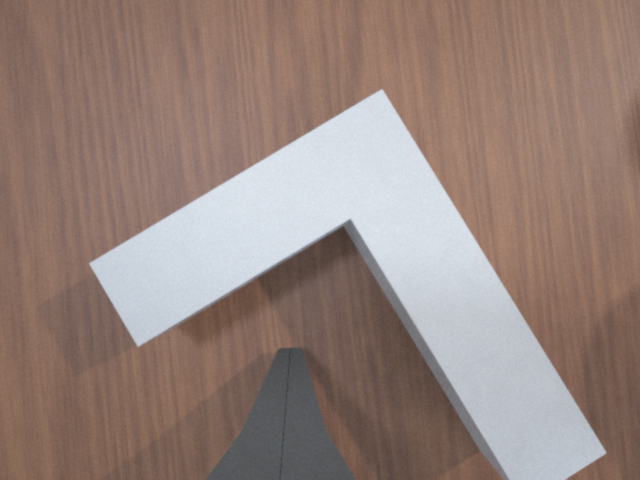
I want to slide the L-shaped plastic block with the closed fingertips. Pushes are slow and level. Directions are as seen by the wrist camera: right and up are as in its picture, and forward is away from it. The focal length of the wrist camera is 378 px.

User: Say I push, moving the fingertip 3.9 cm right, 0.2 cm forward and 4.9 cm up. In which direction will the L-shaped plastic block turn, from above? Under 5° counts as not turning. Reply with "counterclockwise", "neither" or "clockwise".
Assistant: neither

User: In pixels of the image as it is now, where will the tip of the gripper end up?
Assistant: (398, 214)
